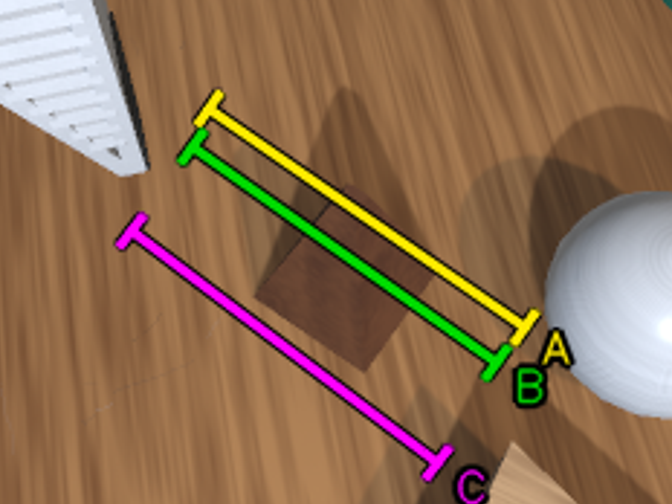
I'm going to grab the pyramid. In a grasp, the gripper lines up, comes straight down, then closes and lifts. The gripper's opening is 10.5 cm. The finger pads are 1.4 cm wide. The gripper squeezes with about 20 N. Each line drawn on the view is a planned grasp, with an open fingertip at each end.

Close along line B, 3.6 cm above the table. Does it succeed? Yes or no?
Yes
